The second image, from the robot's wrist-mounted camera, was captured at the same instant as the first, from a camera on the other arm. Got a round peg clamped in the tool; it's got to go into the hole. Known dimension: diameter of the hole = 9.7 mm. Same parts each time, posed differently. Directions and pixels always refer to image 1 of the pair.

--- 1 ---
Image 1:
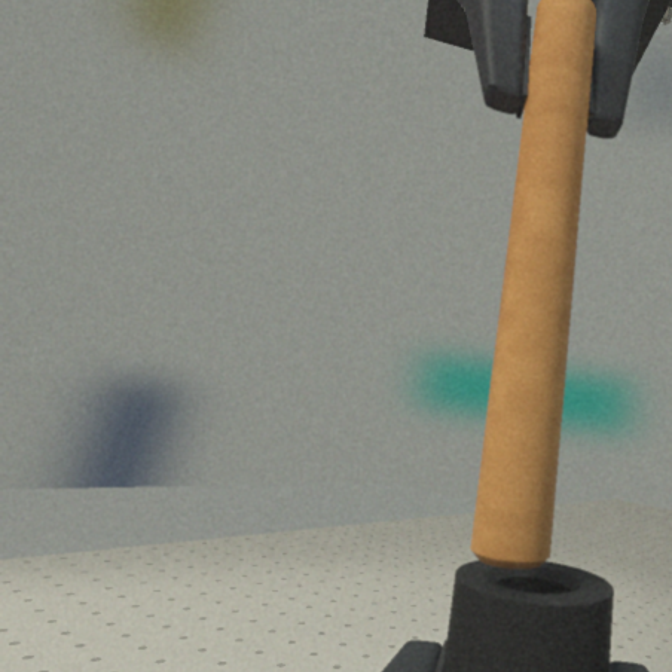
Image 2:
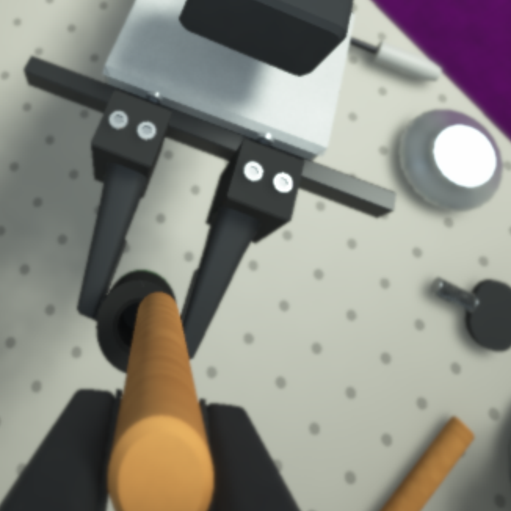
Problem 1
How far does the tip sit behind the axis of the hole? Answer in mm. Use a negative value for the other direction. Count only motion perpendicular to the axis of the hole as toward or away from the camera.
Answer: -5

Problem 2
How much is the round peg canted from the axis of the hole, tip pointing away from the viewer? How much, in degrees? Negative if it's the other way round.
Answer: 0

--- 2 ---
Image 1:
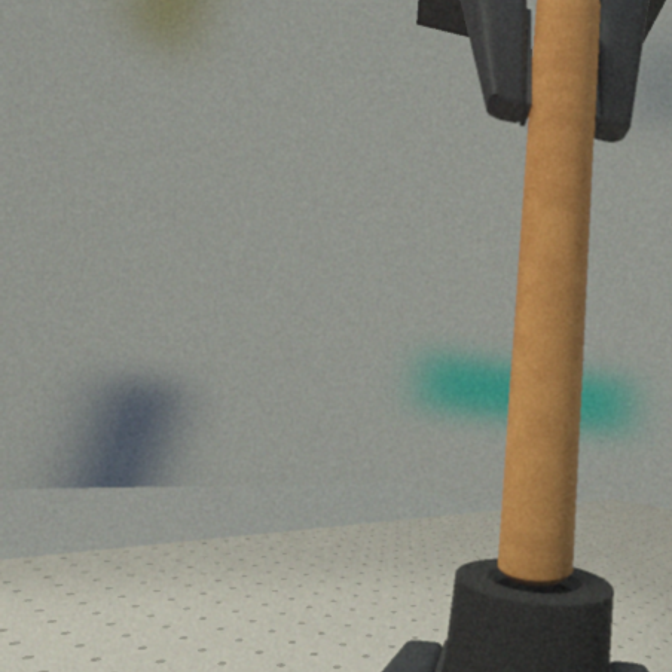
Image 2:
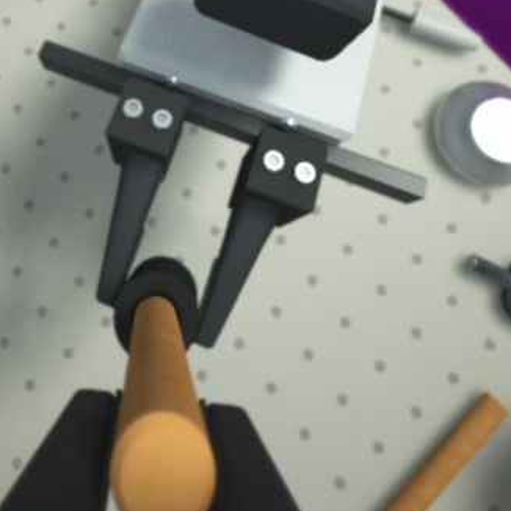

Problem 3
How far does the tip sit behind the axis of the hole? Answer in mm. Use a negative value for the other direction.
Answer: 0

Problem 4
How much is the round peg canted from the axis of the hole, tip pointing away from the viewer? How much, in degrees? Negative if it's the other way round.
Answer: 6

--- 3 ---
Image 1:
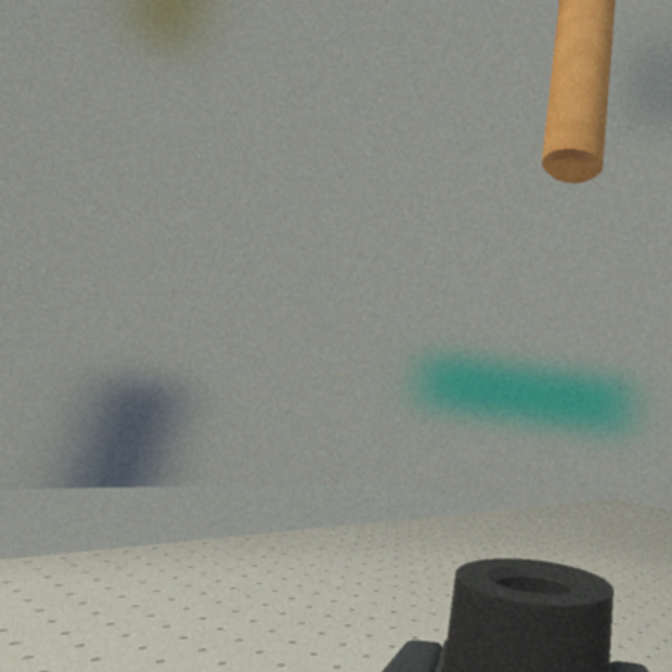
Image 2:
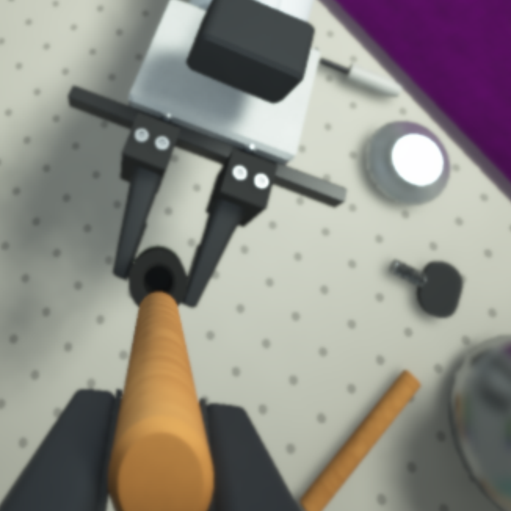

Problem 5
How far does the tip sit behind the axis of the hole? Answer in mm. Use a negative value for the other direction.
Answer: 0

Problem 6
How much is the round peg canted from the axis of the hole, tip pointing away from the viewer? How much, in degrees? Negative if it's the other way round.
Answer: 0
